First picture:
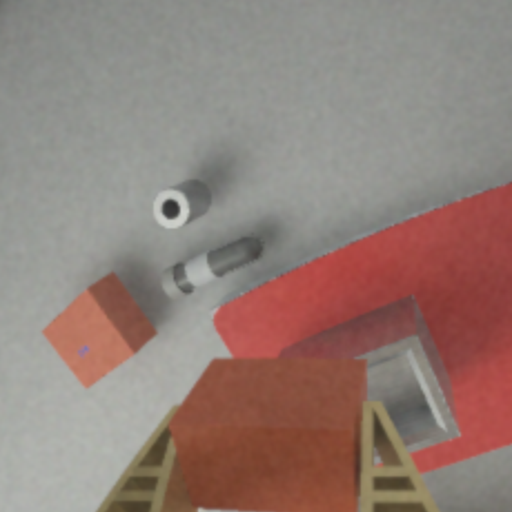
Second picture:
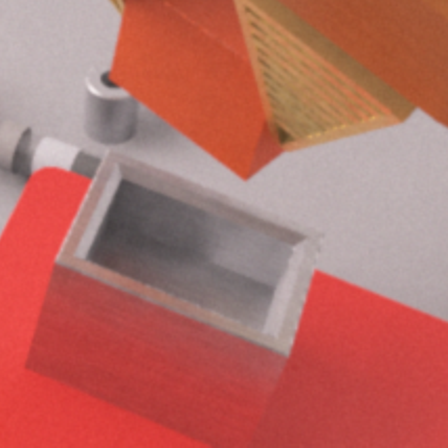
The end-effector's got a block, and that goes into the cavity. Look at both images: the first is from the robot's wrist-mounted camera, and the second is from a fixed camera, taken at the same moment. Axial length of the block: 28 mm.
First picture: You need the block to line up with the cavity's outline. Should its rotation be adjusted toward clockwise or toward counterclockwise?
It should be adjusted toward counterclockwise.
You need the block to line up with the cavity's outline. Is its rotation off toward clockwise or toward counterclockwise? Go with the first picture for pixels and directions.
It's off toward clockwise.
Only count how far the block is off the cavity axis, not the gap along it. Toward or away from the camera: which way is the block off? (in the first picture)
Toward the camera
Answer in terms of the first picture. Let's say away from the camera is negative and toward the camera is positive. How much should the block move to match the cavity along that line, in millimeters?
-12.0 mm
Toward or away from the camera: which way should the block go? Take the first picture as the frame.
Away from the camera
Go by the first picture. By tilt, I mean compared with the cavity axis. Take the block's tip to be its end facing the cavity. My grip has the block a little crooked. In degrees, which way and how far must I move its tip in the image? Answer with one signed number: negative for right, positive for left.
2°
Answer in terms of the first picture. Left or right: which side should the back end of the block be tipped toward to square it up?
Right
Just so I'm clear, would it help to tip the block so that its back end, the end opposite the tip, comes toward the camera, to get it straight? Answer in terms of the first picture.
Yes
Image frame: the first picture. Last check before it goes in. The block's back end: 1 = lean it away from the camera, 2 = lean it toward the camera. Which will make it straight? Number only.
2
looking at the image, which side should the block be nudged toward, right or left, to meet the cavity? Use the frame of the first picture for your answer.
right
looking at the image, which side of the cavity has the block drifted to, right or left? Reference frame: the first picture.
left
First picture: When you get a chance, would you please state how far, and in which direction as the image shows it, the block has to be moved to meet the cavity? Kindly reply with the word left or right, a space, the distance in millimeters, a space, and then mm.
right 18.1 mm
